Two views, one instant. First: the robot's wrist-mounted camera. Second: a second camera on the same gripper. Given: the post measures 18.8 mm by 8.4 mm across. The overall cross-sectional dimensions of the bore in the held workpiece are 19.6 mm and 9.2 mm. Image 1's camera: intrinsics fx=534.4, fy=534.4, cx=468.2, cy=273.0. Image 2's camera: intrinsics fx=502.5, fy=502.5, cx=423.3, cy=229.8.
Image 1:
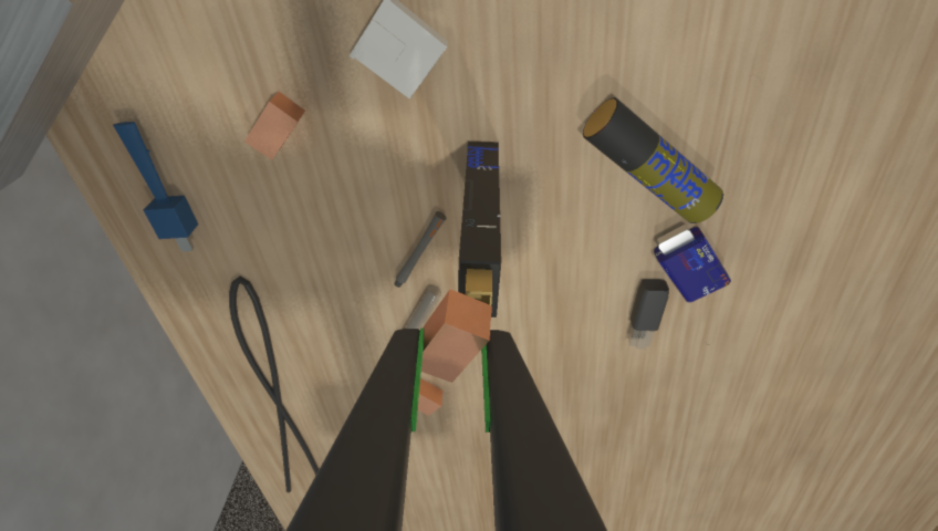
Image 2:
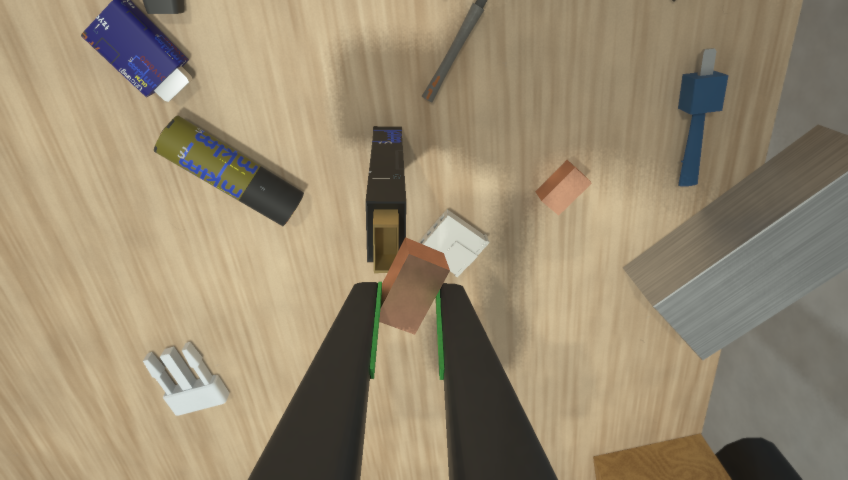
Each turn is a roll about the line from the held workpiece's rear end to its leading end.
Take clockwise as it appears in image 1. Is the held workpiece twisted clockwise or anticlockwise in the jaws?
Clockwise
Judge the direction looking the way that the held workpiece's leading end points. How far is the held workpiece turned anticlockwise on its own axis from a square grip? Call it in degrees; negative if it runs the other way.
-25
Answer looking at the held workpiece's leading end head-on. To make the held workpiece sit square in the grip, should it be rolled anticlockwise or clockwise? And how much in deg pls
Clockwise, 25°
